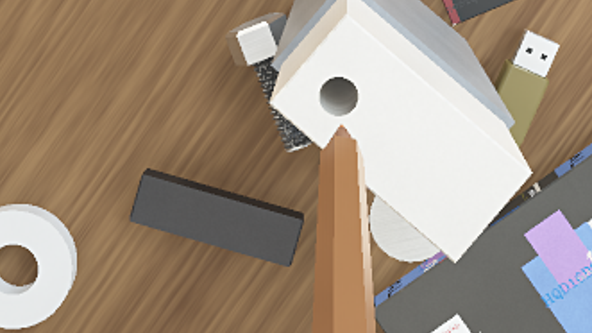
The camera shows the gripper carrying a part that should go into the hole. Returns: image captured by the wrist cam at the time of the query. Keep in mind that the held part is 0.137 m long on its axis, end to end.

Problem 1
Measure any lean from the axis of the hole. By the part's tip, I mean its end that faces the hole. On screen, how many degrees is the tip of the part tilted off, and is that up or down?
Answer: 4°, up
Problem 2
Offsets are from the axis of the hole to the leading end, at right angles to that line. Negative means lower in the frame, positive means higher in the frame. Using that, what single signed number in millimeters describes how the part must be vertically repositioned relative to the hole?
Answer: +1 mm
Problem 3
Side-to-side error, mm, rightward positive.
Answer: 1 mm
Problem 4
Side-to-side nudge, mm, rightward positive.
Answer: -1 mm
